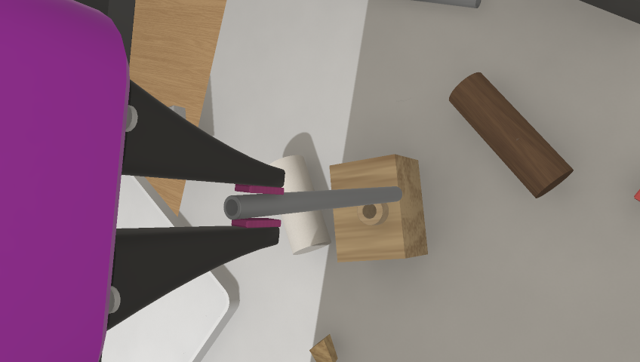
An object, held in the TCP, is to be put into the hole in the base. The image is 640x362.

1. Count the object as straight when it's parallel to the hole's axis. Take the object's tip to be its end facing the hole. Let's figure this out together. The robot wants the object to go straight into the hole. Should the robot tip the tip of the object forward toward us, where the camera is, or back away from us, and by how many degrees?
Back away from us, 3 degrees.

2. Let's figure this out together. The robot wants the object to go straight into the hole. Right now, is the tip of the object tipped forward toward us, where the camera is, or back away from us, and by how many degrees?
Forward toward us, 3 degrees.

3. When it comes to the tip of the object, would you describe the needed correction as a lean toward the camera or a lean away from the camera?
Away

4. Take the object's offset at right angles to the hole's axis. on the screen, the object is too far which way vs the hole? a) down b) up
b

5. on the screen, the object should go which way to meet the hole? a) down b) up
a

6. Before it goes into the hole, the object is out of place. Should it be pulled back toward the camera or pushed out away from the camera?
Pushed out

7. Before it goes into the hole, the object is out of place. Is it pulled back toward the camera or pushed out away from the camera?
Pulled back

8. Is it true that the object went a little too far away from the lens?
No

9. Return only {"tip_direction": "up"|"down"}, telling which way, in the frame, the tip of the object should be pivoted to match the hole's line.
{"tip_direction": "down"}

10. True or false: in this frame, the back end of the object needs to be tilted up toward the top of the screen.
True

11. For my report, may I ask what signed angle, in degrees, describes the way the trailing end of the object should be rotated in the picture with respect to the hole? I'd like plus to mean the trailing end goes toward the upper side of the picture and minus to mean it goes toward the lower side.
+4°
